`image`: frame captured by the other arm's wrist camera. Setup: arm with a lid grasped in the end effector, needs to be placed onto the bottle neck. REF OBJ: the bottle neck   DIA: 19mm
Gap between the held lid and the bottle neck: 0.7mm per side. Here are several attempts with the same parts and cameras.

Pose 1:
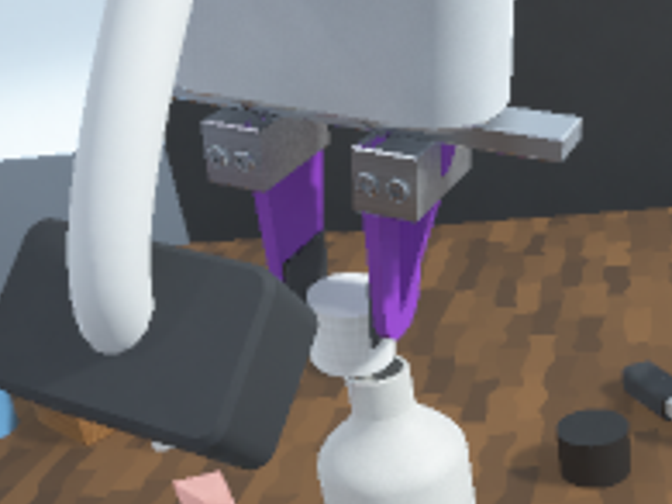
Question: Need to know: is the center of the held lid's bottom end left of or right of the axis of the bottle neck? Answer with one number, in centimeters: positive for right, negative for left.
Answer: -0.62
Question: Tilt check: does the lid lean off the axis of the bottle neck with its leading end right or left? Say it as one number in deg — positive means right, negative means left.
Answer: -6.4
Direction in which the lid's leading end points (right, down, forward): [0.01, 0.82, 0.58]

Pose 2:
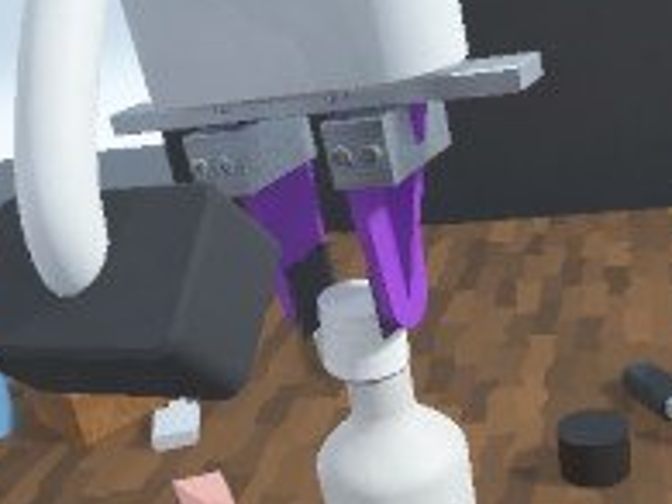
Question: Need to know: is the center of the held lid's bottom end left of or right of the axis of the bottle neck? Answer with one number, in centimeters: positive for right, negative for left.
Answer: -0.25
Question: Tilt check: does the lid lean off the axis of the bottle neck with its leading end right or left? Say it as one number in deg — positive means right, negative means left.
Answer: -4.7
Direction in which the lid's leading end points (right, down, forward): [0.06, 0.87, 0.49]

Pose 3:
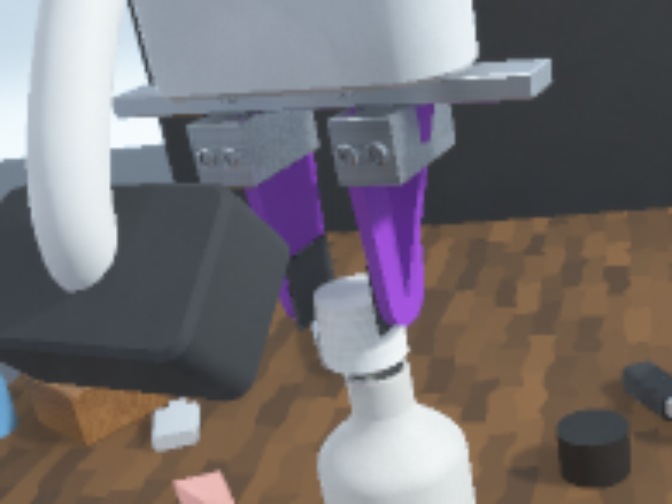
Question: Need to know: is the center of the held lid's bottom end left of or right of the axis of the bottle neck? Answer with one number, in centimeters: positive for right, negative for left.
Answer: -0.23
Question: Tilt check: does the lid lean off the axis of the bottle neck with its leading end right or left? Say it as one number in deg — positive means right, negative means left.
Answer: -0.9
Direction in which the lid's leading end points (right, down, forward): [0.13, 0.88, 0.45]

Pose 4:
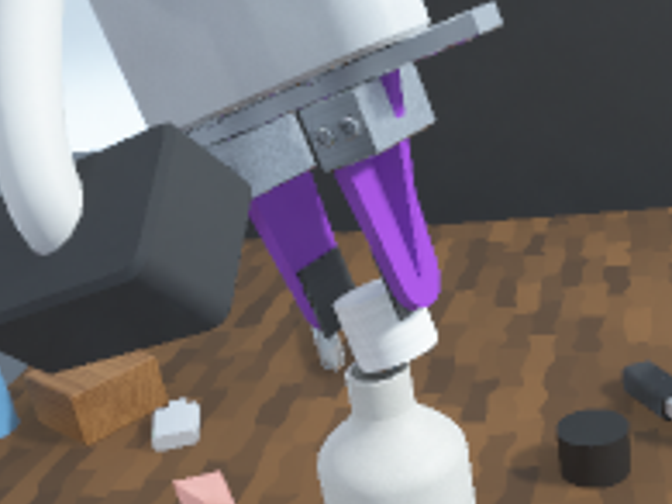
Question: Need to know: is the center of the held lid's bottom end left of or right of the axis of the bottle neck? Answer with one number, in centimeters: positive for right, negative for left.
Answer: 0.74
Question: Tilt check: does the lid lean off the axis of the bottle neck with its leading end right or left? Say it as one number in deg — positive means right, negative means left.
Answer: 12.6
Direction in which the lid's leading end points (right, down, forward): [0.37, 0.89, 0.28]

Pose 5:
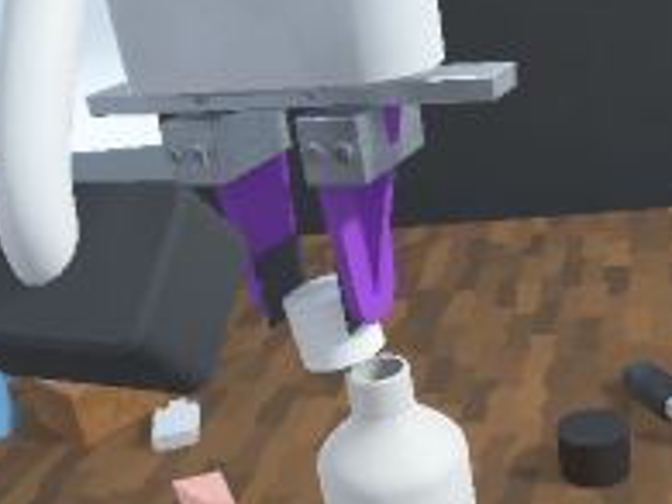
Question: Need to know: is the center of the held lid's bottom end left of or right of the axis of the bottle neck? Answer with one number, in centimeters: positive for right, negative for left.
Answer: -0.83
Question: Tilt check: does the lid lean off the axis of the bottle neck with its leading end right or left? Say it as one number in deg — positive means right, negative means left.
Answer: 7.4
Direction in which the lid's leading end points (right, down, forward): [0.28, 0.88, 0.39]

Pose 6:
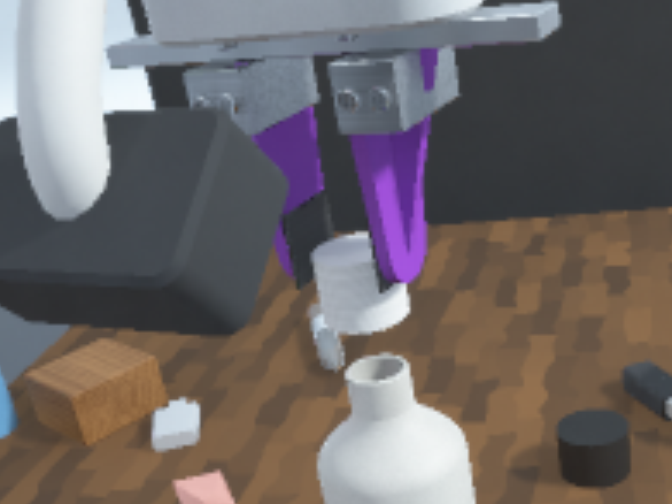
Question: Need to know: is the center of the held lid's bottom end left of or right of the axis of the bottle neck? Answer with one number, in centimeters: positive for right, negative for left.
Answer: 0.00
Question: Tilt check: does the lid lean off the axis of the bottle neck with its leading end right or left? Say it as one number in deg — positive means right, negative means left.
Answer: 0.0
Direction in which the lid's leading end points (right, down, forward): [0.14, 0.88, 0.45]

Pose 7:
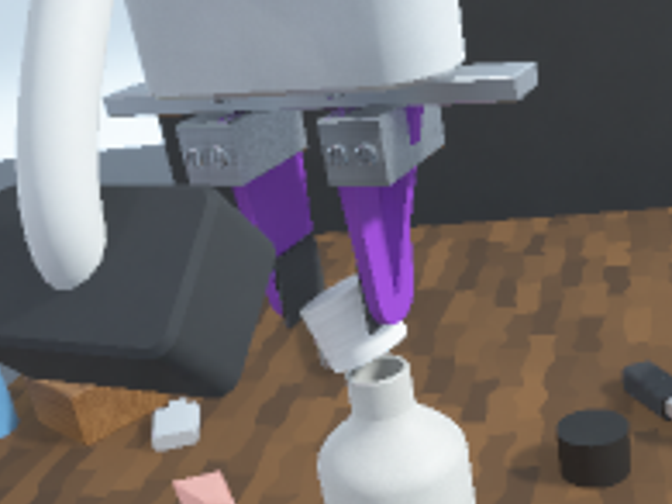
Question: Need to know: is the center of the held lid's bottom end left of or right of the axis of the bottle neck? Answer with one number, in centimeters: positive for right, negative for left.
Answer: -0.07
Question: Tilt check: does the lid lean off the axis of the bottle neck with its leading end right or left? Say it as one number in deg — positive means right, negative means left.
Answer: 19.4
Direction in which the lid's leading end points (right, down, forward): [0.48, 0.84, 0.24]

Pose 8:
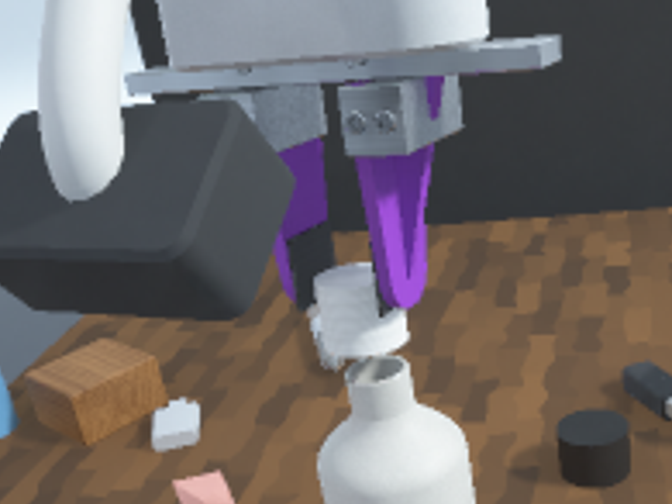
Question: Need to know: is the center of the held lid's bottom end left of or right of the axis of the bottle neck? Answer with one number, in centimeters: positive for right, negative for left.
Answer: -0.16
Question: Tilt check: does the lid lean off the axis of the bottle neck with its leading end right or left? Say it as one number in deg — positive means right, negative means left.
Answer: -2.3
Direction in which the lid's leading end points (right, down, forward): [0.11, 0.92, 0.37]
